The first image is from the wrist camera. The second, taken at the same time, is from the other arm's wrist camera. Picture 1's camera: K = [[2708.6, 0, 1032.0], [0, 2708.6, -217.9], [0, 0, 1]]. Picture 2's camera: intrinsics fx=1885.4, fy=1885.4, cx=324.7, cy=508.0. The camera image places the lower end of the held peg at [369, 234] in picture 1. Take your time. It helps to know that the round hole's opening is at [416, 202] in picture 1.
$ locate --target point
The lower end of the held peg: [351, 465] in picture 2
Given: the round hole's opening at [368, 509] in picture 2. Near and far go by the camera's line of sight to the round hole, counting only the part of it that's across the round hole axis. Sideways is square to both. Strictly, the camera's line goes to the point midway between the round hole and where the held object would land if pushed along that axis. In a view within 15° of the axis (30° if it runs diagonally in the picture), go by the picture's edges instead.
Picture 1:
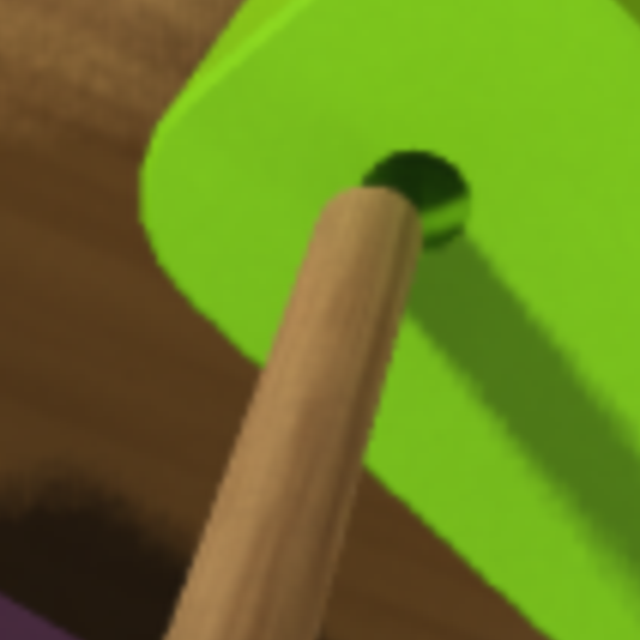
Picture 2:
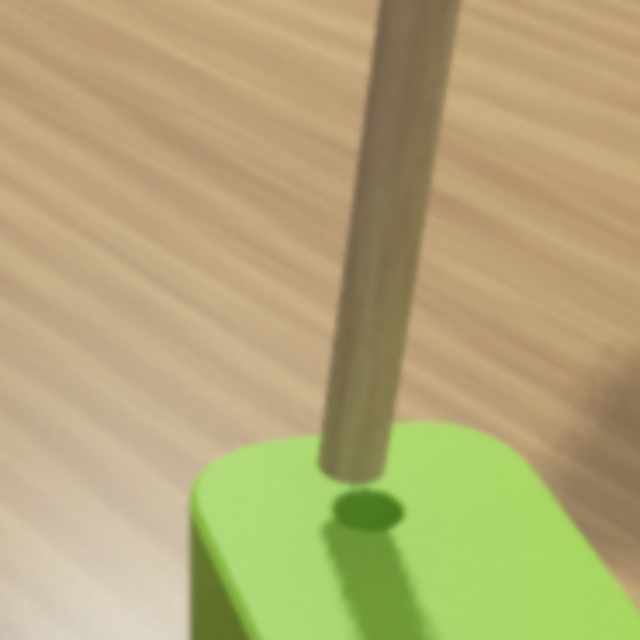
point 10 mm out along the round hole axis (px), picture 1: [373, 296]
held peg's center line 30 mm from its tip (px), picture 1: [261, 578]
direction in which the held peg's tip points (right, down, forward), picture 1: [-0.10, -0.28, 0.96]
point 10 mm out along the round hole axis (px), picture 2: [375, 395]
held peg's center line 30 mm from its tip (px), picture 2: [407, 88]
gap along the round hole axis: 3.5 mm
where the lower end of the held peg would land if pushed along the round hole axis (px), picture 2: [348, 504]
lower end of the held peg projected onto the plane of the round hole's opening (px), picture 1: [384, 202]
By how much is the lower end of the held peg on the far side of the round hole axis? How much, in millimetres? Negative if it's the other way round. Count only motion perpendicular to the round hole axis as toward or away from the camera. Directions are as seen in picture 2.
+0.5
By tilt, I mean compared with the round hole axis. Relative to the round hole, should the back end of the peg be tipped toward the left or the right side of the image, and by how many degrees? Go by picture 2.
Toward the left side, 4.2 degrees
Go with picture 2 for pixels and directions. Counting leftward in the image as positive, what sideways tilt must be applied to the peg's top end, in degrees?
4.2°
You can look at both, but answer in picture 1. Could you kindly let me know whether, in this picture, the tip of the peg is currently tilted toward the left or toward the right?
The tip is tilted toward the left.
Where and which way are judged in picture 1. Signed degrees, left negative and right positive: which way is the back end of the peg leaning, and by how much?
+3.7°
